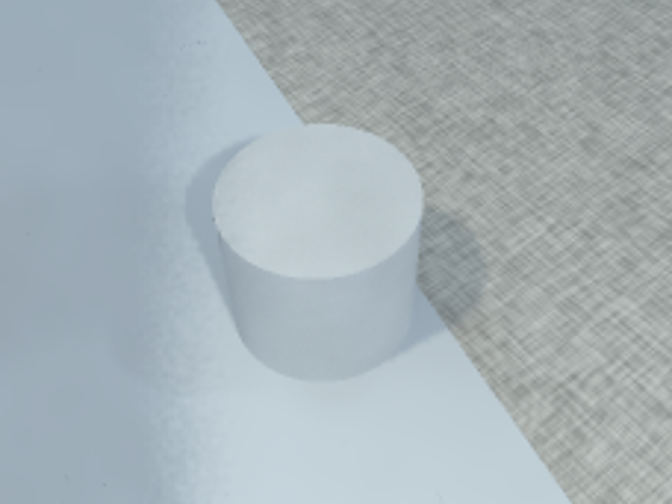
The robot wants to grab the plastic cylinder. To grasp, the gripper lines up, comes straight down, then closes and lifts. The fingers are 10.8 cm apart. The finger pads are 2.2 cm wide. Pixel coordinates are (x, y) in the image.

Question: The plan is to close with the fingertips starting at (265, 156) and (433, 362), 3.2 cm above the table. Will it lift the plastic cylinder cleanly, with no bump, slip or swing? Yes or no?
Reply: Yes
